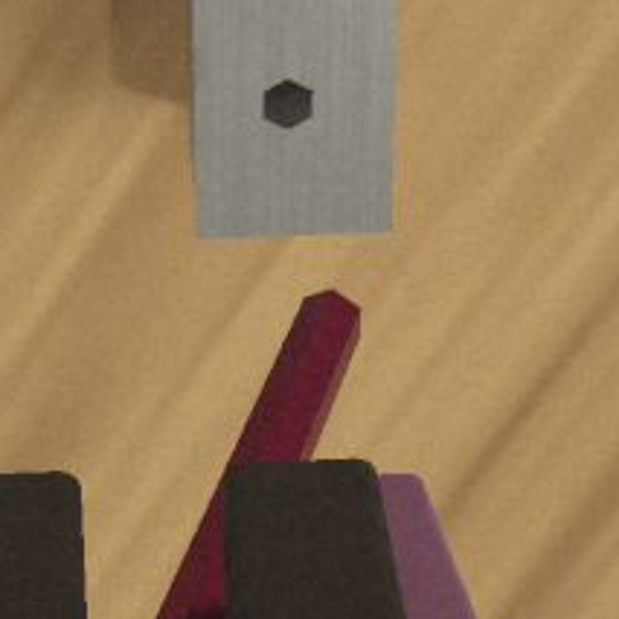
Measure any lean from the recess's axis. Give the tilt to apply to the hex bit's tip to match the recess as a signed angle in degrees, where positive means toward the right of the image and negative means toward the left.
-21°
